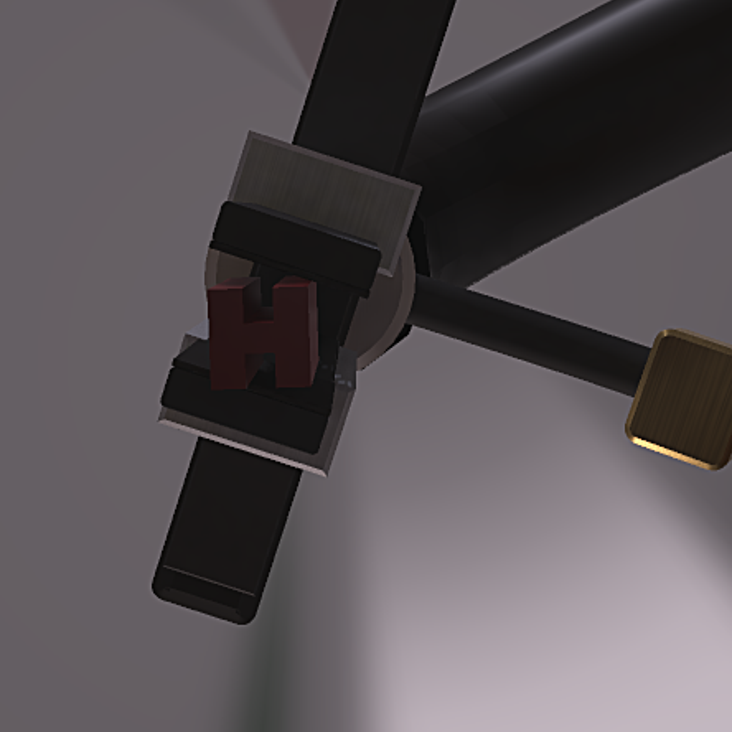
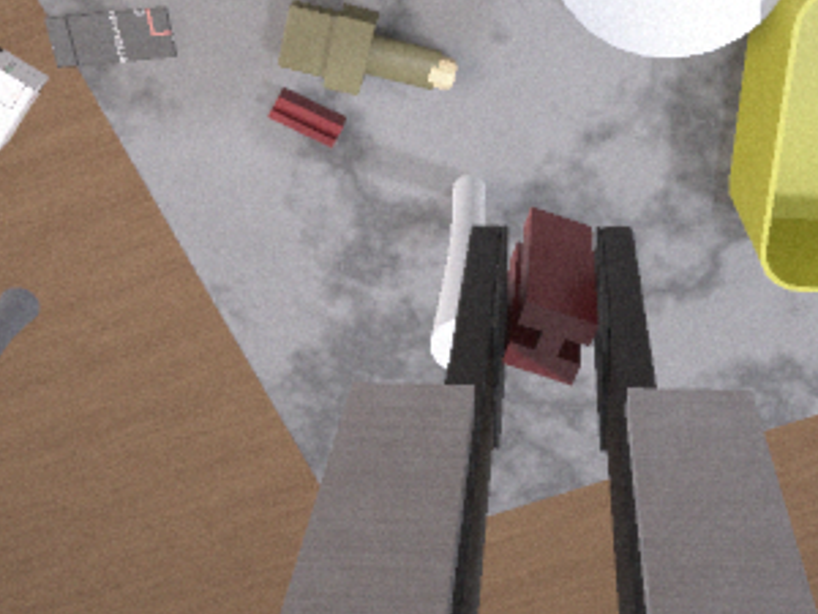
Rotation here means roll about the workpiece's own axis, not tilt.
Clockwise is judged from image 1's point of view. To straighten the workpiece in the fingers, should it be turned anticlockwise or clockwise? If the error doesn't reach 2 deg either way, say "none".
Clockwise

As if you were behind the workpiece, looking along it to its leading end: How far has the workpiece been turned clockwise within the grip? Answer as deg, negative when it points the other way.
+20
